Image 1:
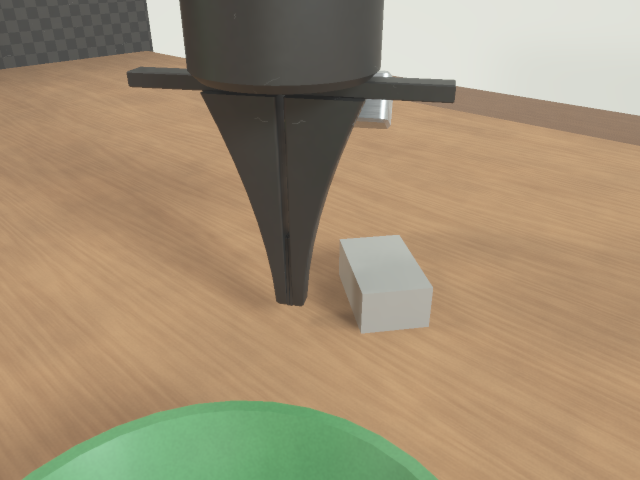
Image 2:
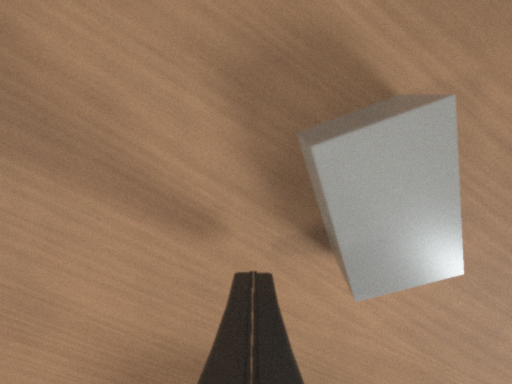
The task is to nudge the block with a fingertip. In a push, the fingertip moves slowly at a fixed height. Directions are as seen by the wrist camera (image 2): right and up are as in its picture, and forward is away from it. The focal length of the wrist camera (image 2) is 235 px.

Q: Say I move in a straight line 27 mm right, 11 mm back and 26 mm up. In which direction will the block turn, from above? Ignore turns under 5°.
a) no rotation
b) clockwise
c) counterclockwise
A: b
